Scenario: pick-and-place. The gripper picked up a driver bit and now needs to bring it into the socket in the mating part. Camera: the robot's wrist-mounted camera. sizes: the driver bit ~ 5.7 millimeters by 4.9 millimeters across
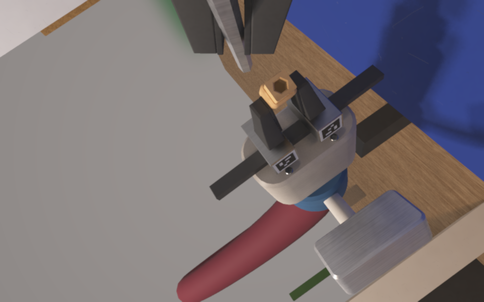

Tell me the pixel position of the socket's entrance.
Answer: (280, 85)
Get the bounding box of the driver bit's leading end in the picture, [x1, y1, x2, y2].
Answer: [239, 59, 252, 72]
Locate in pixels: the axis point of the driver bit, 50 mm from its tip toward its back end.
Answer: (231, 23)
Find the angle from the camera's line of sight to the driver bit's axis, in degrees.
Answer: 11.8°
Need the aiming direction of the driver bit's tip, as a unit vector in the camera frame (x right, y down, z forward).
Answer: [0.07, -0.09, 0.99]
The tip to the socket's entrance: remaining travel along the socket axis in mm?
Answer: Unclear when looking along the axis: about 4 to 18 mm. A look from the side would settle it.
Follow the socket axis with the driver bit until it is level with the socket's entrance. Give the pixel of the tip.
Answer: (245, 70)
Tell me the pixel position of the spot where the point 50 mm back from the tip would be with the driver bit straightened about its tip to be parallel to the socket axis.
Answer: (244, 14)
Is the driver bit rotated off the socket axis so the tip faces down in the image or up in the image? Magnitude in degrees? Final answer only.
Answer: up, 2.6°
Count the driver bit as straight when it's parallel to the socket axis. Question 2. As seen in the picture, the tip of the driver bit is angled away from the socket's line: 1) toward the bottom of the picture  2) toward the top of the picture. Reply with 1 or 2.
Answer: 2
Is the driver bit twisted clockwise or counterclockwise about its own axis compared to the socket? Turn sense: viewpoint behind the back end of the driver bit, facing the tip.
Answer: clockwise
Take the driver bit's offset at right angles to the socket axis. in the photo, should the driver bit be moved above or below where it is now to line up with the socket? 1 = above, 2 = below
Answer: 2
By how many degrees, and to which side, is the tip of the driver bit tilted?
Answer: 3.6° to the right
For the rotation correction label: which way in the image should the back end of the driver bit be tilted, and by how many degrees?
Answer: Right, 3.6°
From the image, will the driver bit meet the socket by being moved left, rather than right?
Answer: No
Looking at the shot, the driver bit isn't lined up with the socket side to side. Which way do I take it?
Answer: Right
